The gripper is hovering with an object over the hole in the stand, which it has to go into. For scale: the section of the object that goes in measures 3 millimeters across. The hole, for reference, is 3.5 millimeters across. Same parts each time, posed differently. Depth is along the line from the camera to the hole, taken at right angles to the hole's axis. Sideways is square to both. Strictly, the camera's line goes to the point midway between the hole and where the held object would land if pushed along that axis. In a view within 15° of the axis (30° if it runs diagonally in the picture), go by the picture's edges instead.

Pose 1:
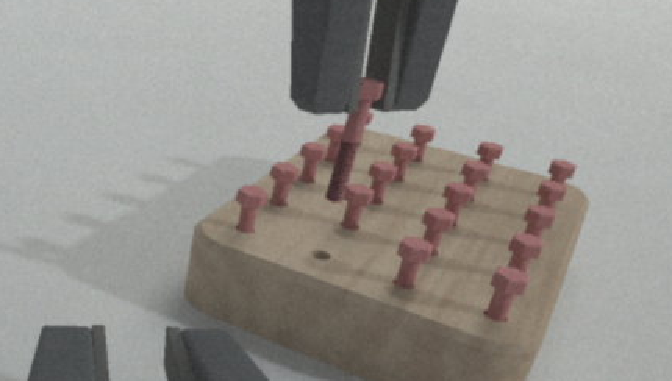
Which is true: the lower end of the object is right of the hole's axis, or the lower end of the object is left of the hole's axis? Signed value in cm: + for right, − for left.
-0.02
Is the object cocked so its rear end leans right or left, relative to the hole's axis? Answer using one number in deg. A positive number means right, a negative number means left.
1
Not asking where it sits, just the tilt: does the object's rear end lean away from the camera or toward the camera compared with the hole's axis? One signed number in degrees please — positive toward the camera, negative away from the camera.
-1
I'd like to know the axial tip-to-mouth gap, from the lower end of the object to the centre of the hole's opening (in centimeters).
1.09

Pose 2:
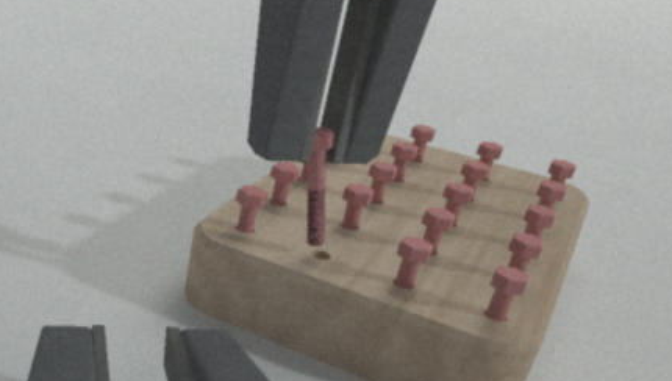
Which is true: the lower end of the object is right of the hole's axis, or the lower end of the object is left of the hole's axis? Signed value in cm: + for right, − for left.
-0.13
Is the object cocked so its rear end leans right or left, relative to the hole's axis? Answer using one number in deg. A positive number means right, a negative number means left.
-11
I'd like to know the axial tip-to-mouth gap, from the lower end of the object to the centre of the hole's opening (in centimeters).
0.25

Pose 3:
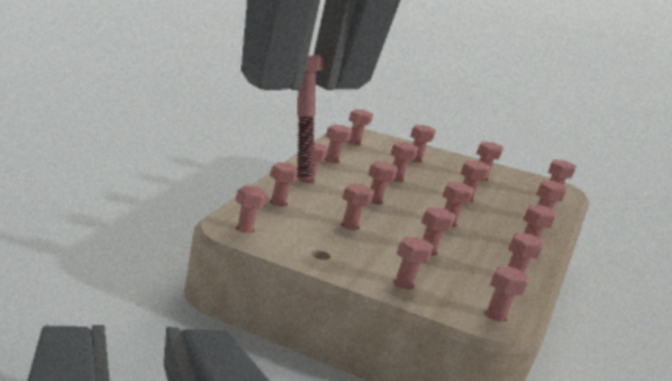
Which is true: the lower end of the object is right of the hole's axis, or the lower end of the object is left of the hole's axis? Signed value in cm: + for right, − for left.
-0.55
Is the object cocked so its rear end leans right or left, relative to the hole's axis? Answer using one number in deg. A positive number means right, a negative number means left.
-12
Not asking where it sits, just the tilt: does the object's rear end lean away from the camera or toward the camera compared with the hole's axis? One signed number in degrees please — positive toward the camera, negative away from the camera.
-11
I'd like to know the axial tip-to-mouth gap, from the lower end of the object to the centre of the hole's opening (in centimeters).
1.22

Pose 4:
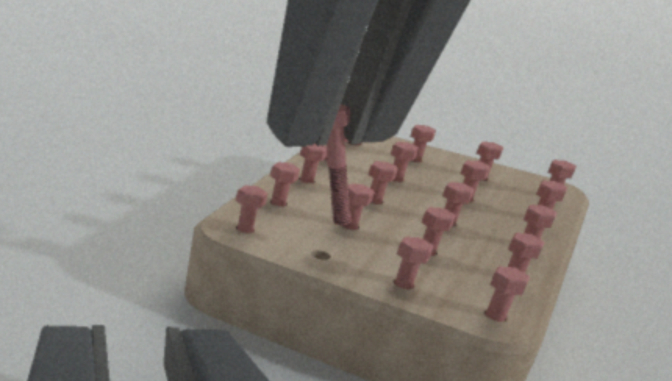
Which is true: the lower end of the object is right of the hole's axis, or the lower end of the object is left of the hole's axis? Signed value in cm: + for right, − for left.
0.20
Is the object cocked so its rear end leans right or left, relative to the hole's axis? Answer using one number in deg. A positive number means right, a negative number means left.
-17
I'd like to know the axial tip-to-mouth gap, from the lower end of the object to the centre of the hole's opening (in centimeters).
0.63

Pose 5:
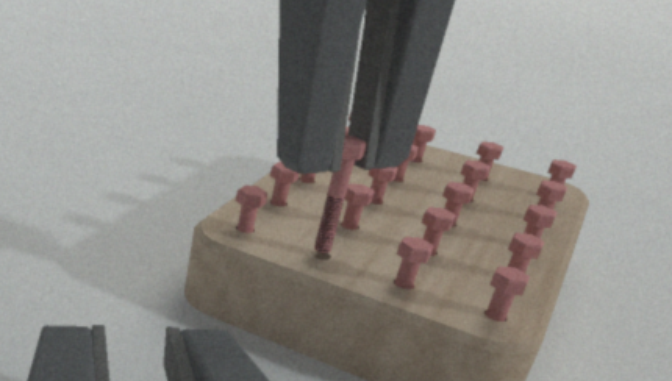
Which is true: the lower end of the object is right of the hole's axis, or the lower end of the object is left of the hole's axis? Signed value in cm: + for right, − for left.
0.00
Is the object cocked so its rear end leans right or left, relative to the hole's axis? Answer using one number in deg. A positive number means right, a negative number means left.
0
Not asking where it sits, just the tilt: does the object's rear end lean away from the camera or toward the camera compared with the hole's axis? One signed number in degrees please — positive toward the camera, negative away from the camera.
0
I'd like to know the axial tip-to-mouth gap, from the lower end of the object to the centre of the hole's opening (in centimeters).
0.11

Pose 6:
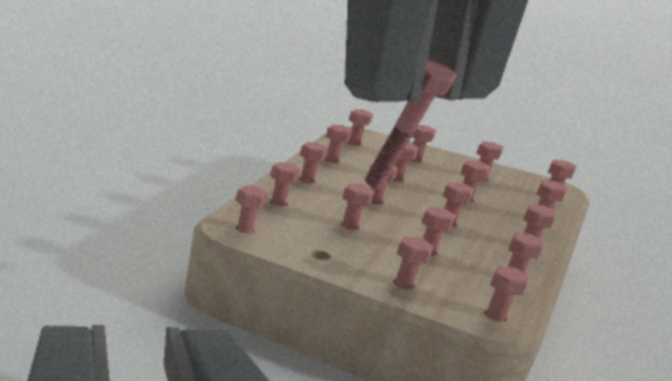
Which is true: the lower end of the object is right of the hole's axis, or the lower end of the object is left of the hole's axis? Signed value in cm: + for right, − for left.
0.50
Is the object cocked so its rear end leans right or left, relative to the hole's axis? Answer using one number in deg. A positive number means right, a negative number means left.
12
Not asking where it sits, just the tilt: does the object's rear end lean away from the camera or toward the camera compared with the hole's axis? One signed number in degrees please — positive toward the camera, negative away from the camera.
13
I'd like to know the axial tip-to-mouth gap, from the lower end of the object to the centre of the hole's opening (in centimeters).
1.76

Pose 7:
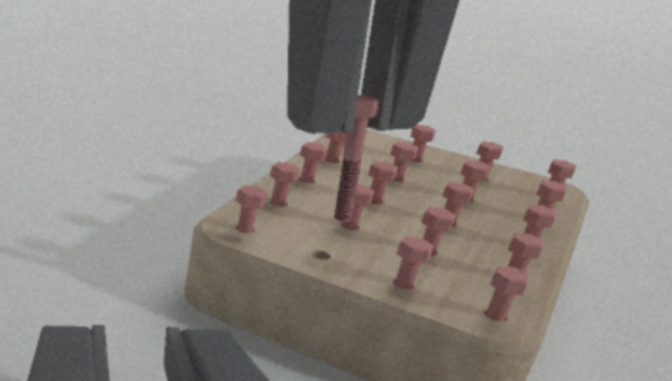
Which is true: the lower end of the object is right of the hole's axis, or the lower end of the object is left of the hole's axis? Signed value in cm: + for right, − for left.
0.20
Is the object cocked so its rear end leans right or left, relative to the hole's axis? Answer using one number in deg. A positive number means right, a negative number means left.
-5
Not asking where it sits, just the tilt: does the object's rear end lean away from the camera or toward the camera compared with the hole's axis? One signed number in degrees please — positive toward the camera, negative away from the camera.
-2
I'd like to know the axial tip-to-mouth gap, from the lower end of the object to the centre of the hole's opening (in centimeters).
0.84

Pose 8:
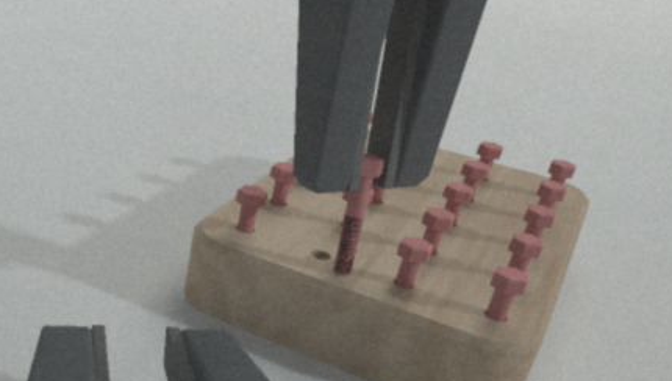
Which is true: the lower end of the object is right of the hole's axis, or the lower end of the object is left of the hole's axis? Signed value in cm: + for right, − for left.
0.40
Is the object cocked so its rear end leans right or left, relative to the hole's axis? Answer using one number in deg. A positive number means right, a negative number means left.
-2
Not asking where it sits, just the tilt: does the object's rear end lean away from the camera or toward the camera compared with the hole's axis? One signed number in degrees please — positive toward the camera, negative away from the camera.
-3
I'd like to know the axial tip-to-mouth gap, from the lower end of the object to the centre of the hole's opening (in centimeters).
0.02
